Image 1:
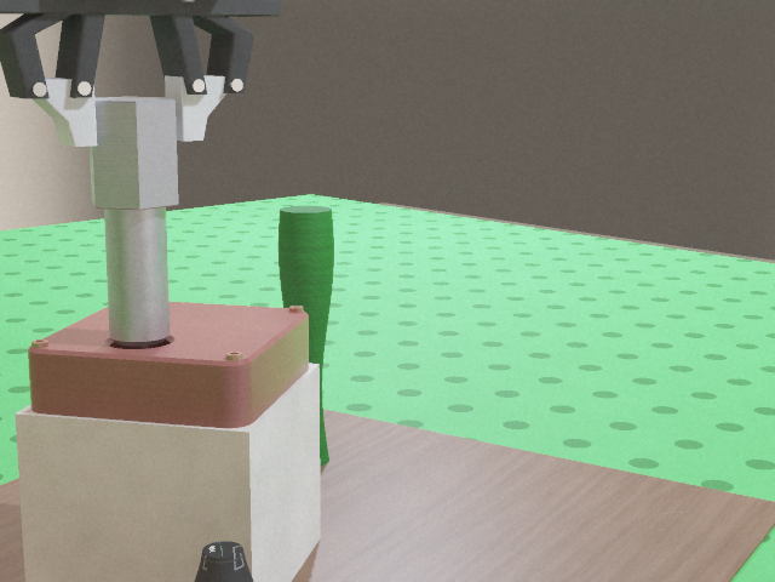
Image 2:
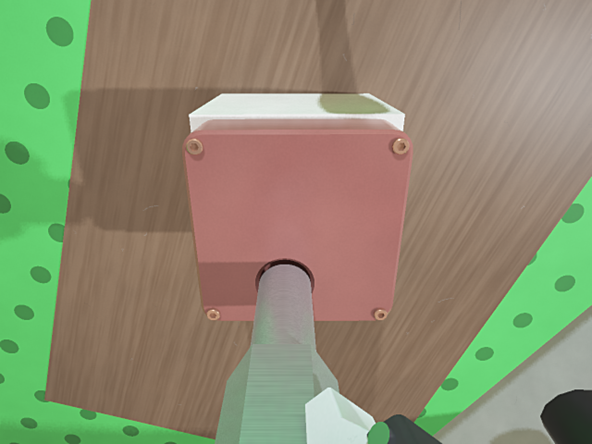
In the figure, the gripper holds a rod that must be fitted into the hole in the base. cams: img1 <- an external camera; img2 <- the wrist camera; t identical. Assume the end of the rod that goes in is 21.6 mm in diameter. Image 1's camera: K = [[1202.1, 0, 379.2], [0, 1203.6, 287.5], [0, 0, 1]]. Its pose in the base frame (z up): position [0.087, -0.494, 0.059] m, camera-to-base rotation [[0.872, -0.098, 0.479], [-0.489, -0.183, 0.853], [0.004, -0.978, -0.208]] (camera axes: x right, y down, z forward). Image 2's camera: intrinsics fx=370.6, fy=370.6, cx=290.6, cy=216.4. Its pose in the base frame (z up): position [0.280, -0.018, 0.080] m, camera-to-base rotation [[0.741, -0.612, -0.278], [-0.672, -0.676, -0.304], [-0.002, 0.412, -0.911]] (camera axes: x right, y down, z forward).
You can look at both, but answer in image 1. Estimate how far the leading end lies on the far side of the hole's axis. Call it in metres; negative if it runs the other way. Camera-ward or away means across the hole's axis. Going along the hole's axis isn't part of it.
0.0001
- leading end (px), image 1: [140, 340]
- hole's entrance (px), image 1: [139, 340]
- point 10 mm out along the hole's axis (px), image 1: [138, 313]
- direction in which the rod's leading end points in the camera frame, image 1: [0.00, 0.98, 0.21]
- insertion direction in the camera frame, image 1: [0.00, 0.98, 0.21]
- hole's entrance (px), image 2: [284, 283]
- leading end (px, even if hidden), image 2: [285, 283]
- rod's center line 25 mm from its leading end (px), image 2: [283, 324]
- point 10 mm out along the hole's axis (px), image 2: [284, 298]
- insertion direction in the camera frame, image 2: [0.00, -0.41, 0.91]
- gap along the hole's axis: 0.0002 m
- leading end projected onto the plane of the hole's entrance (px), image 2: [285, 283]
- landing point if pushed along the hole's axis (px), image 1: [140, 340]
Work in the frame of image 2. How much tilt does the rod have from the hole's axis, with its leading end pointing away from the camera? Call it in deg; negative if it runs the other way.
0
